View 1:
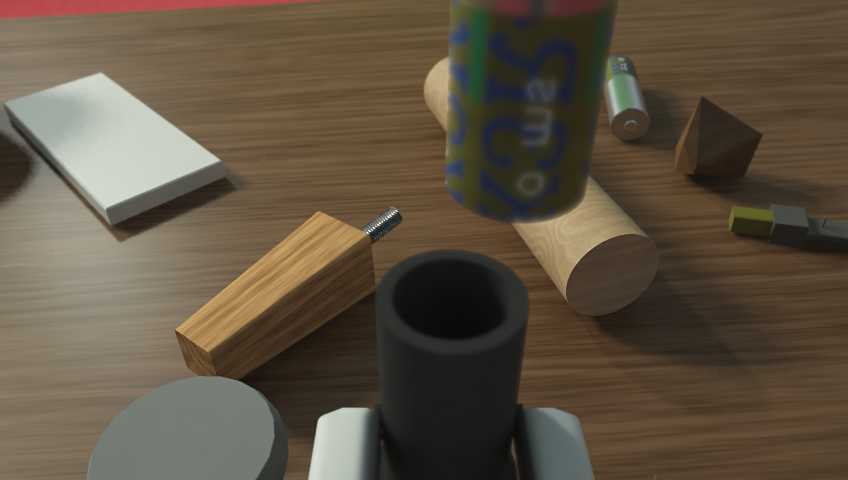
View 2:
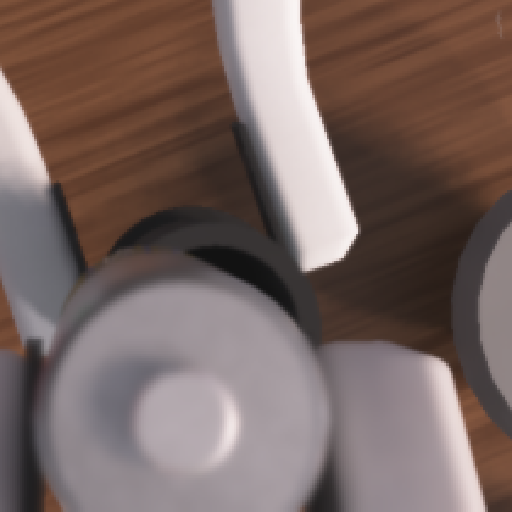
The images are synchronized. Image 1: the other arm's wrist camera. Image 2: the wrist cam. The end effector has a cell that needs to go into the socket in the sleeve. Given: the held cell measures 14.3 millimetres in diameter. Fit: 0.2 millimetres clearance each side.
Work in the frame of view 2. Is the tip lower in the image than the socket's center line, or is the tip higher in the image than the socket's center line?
Higher

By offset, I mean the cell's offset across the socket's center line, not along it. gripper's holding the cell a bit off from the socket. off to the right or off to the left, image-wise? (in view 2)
to the left

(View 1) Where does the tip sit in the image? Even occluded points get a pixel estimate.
[514, 185]

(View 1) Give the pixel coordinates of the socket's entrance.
[452, 296]

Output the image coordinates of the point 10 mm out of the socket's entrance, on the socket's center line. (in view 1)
[454, 230]

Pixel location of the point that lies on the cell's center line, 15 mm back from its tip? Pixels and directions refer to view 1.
[528, 46]

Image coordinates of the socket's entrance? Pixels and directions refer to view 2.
[215, 331]

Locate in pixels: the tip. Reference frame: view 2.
[149, 339]

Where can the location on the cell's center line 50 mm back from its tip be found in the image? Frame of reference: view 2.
[181, 418]

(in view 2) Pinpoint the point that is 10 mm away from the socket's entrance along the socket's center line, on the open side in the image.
[224, 339]

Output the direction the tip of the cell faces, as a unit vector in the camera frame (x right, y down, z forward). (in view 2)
[-0.01, 0.18, 0.98]

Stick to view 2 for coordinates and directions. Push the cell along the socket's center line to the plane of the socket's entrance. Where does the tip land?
[143, 324]

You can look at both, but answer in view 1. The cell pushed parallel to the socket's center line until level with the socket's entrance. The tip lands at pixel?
[502, 311]
